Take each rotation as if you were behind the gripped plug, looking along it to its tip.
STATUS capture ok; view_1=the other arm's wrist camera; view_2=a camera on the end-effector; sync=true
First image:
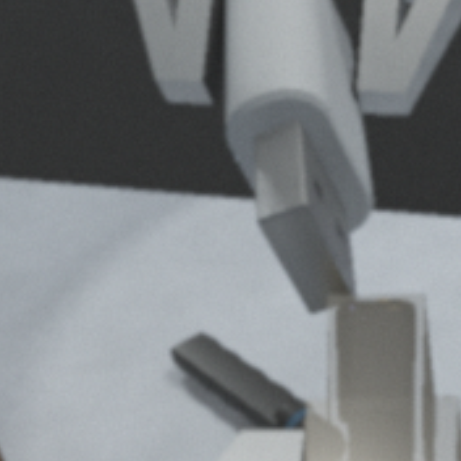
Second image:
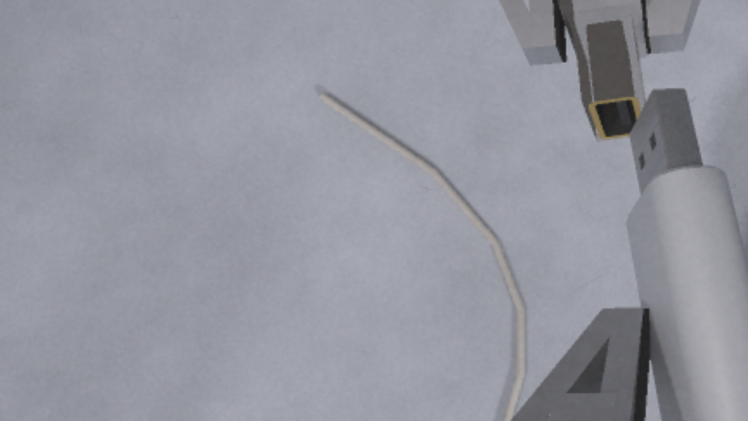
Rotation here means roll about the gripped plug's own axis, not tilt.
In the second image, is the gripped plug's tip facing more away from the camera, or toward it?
away

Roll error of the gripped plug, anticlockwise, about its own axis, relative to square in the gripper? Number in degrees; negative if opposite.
-19
